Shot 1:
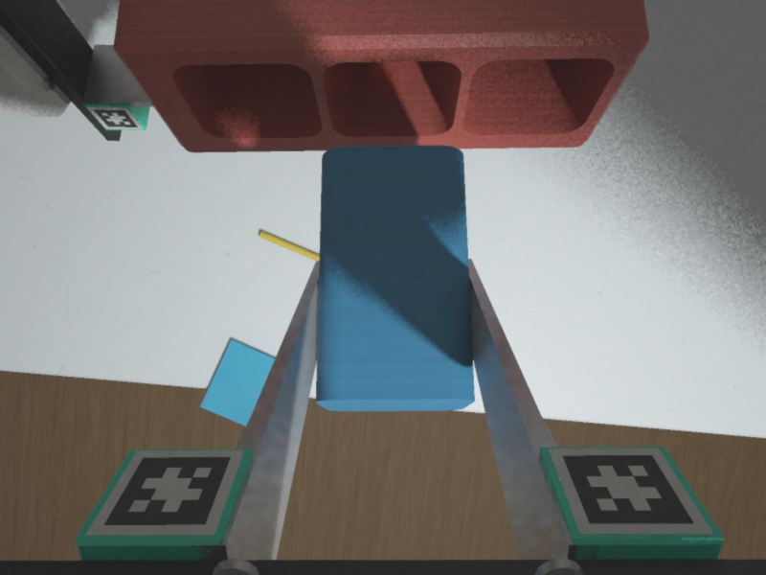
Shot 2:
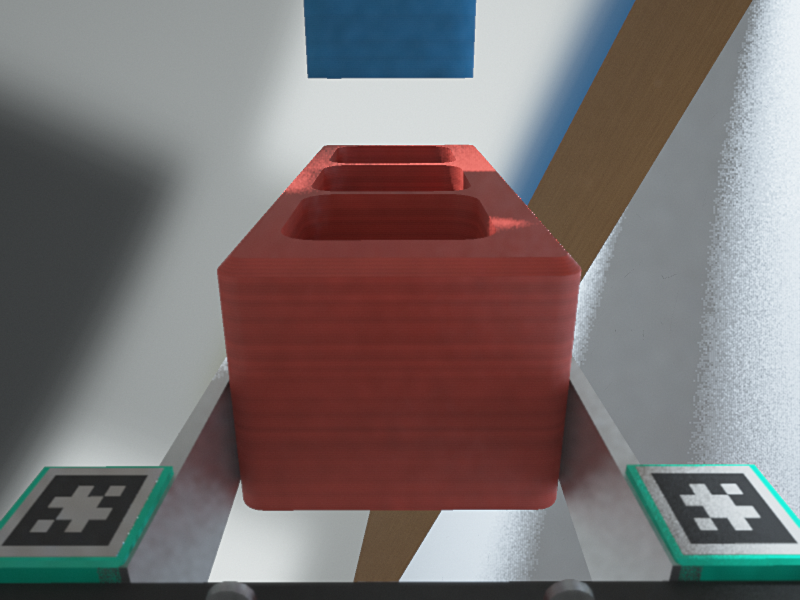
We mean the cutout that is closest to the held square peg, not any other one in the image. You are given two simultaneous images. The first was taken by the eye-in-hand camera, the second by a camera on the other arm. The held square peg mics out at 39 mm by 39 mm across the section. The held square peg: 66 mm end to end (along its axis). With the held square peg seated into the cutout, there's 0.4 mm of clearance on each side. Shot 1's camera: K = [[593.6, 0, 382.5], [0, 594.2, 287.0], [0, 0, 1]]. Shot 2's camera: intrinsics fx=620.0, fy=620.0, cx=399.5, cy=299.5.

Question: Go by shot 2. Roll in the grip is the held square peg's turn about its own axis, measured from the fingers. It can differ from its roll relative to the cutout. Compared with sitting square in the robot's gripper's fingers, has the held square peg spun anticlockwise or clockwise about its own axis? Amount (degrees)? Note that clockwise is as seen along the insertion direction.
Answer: 0°

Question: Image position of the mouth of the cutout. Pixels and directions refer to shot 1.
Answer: (392, 102)

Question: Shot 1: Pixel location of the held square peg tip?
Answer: (392, 178)

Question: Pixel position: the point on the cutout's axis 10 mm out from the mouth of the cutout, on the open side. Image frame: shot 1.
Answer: (392, 132)

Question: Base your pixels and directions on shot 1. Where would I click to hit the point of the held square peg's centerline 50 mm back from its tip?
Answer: (394, 346)

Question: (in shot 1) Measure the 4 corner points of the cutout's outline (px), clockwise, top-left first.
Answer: (319, 62), (464, 60), (451, 135), (333, 137)

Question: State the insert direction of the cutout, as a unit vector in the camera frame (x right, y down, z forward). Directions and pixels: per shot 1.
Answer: [0.00, -0.96, 0.27]

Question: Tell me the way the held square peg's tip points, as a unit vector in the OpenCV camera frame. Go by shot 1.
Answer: [0.00, -0.96, 0.27]

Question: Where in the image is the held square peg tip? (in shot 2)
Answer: (391, 76)

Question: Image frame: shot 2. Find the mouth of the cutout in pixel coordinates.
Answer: (391, 176)

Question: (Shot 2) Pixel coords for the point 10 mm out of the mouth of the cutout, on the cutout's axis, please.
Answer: (391, 138)

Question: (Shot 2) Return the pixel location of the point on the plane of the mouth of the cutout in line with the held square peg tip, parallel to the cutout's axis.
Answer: (391, 176)

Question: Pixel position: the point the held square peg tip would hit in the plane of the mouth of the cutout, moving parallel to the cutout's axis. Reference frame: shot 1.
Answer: (392, 102)
